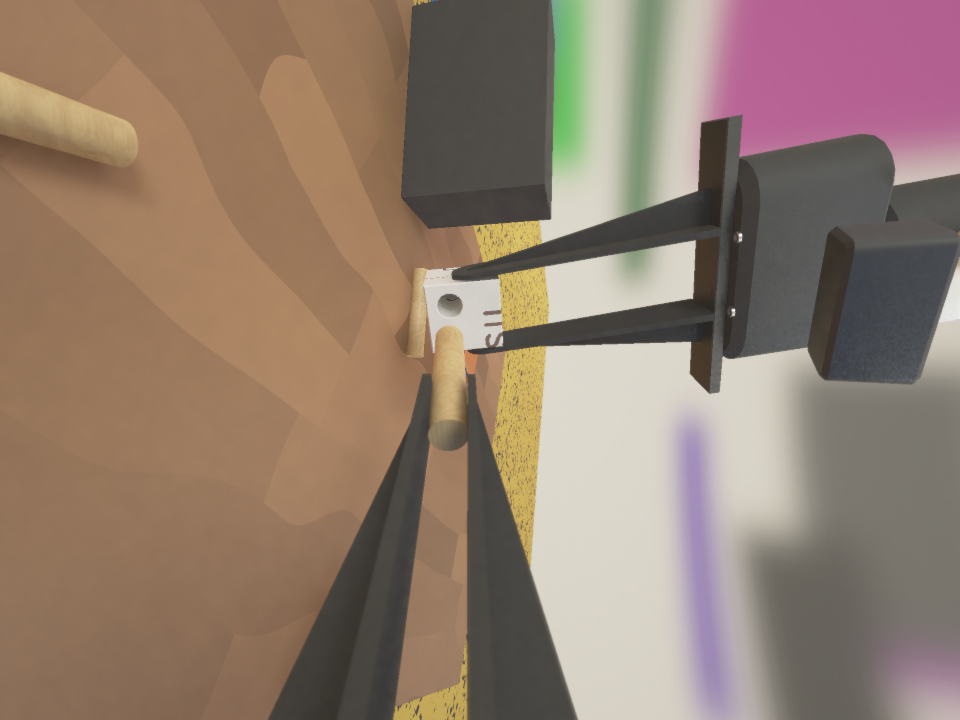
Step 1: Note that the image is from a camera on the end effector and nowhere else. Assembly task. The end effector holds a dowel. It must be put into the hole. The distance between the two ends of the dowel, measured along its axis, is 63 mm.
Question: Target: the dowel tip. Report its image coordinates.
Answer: [449, 338]
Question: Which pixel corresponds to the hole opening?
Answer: [449, 306]
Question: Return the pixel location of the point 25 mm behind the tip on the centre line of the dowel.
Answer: [449, 368]
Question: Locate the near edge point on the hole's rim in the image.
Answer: [450, 293]
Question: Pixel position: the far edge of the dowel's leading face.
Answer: [448, 350]
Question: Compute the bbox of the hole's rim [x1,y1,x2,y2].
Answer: [437, 293, 462, 317]
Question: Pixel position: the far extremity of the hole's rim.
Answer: [449, 317]
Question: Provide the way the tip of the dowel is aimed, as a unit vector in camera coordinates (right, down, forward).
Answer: [-0.06, -0.49, 0.87]
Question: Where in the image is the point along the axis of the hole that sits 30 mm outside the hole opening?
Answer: [448, 329]
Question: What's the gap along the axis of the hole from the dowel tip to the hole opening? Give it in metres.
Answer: 0.0268 m
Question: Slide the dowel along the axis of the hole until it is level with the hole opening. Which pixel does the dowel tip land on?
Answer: [450, 316]
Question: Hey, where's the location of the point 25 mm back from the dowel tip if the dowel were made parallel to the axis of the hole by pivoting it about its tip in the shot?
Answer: [448, 364]
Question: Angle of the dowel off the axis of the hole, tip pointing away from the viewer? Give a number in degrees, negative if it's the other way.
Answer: -4
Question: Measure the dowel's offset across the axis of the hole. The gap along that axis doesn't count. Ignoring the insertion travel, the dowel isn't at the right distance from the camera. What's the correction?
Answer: Bring it closer to the camera.
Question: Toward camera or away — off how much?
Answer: 5.2 mm away from the camera.
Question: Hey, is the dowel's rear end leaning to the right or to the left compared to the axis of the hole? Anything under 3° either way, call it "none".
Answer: none
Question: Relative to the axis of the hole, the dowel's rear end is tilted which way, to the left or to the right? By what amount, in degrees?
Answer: 1° right
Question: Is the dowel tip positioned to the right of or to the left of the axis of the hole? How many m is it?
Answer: 0.0006 m right
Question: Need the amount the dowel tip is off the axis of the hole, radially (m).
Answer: 0.0052
